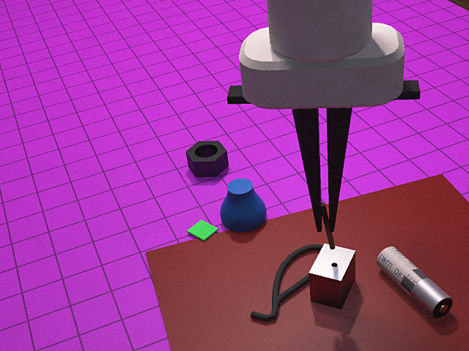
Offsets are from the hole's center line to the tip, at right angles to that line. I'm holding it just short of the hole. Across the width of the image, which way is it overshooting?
To the left.
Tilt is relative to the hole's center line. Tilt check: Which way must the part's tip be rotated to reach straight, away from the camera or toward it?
The tip must be rotated 5° toward the camera.
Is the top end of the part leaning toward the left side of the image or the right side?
Left side
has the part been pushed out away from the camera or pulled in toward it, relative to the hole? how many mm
pushed out away from the camera, 7.2 mm
